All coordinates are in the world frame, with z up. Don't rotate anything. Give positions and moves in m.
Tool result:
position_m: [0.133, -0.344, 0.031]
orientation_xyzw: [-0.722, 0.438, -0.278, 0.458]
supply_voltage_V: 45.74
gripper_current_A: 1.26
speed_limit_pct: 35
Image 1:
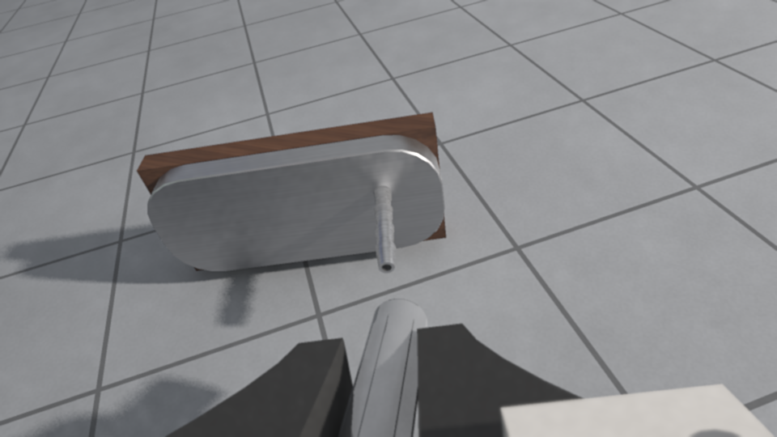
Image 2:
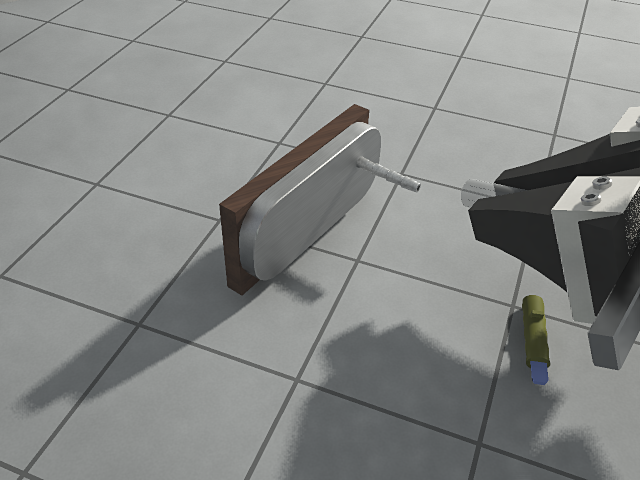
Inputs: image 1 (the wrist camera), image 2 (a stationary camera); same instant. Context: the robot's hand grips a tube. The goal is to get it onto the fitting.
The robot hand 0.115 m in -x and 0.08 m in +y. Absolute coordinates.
[0.018, -0.264, 0.031]
